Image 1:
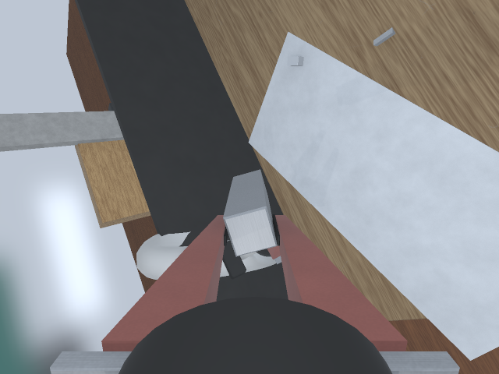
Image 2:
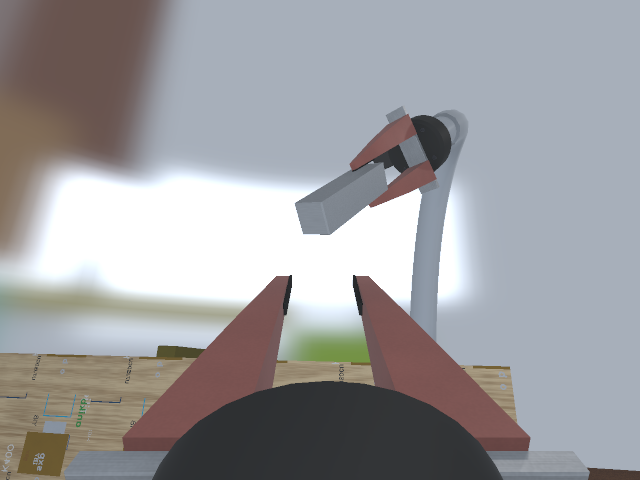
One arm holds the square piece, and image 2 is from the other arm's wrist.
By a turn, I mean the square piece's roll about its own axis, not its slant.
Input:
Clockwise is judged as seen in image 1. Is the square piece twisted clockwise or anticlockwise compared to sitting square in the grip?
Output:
anticlockwise

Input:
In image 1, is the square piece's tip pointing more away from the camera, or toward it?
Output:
away

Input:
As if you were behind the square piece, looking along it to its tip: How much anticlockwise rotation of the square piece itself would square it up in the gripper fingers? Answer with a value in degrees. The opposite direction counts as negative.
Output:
-16.1
